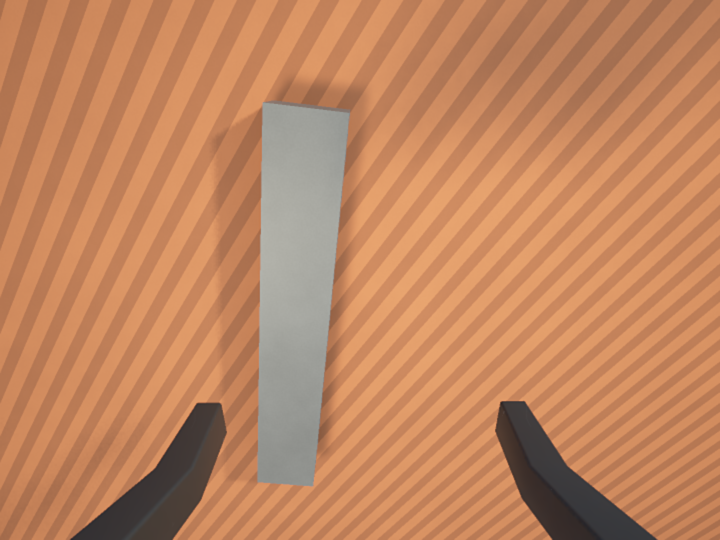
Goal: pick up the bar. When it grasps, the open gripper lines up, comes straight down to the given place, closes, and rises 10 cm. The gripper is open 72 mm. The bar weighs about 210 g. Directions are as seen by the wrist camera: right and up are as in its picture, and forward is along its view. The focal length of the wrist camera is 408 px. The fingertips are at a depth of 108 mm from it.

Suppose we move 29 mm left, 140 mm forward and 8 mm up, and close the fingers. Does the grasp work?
Yes.

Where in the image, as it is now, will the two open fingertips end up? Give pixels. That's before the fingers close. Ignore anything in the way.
(254, 320) and (372, 320)
